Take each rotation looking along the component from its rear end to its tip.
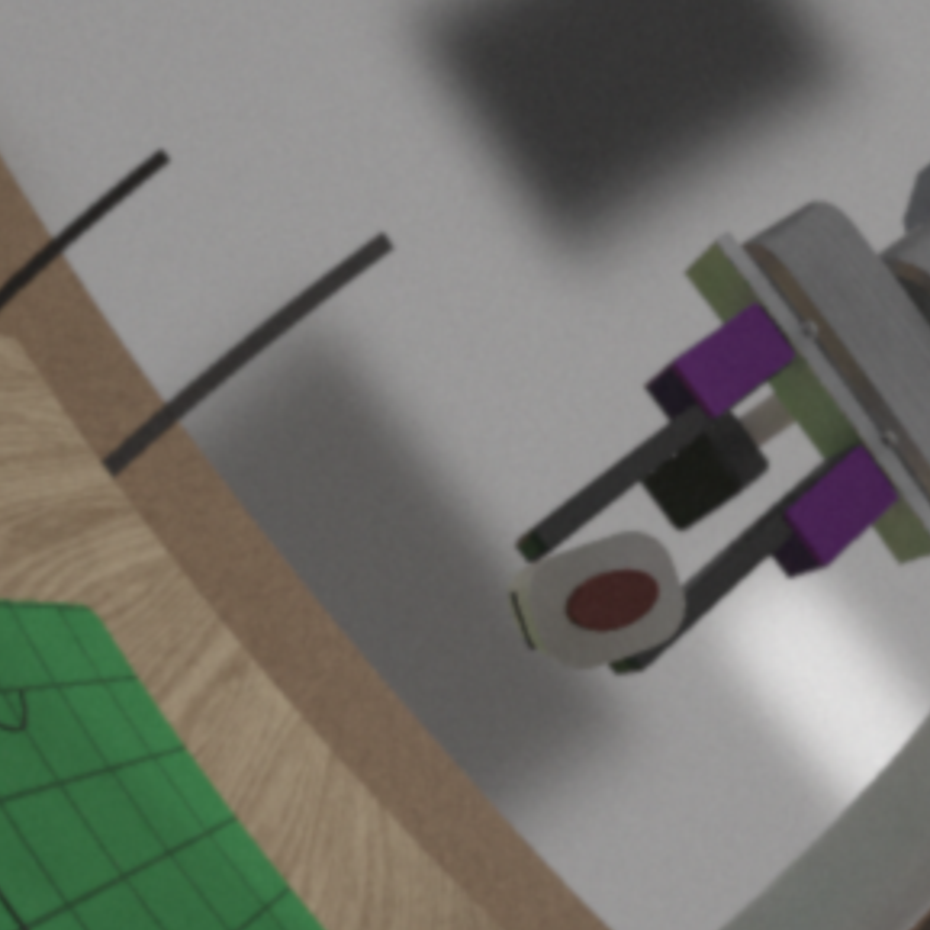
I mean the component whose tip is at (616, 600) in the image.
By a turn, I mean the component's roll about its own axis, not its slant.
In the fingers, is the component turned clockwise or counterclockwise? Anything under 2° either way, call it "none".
Counterclockwise
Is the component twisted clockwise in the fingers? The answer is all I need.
No
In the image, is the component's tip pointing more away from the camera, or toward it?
Toward
